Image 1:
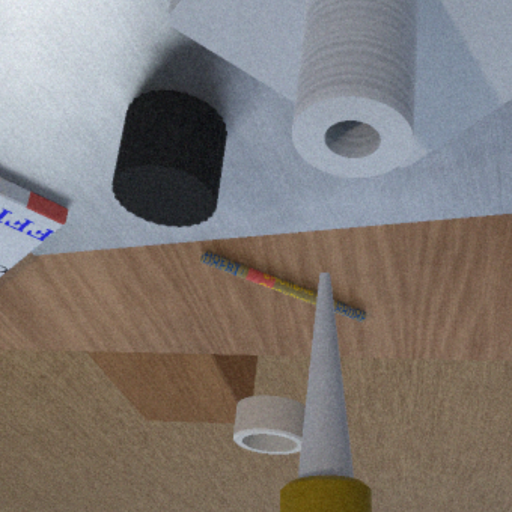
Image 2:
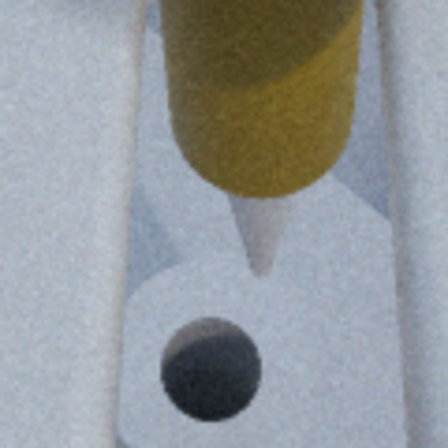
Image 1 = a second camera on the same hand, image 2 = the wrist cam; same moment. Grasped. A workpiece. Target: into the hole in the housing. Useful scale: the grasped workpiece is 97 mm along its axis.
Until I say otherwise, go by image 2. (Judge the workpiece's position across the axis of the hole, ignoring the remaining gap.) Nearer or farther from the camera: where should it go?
nearer

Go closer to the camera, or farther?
Closer.

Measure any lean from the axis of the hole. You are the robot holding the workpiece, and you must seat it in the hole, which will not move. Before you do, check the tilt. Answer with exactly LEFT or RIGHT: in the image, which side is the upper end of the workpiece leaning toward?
LEFT

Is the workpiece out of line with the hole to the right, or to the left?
right

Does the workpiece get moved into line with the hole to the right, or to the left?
left

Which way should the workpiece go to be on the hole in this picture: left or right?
left
